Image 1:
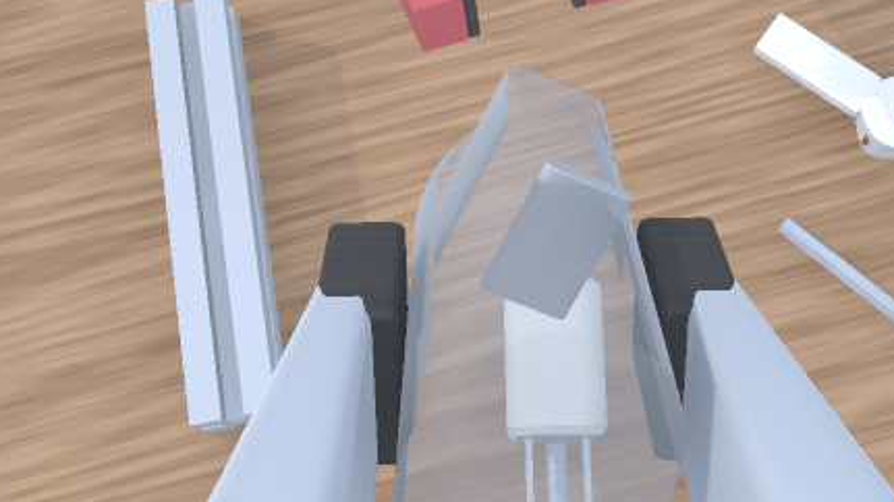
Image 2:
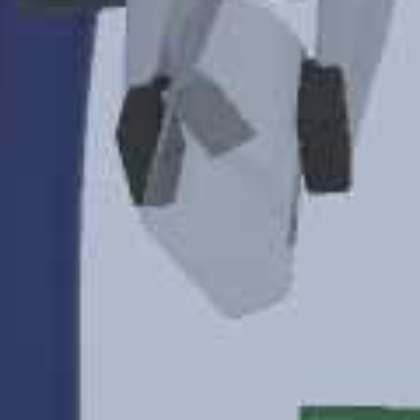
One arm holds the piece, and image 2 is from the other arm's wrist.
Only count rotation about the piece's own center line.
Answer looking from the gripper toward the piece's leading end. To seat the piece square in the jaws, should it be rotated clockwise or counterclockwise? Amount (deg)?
26 degrees counterclockwise
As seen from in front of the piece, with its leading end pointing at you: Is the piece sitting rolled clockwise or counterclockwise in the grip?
Counterclockwise
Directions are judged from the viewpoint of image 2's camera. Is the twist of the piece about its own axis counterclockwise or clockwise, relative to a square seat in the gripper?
Counterclockwise
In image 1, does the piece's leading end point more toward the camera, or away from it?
Away
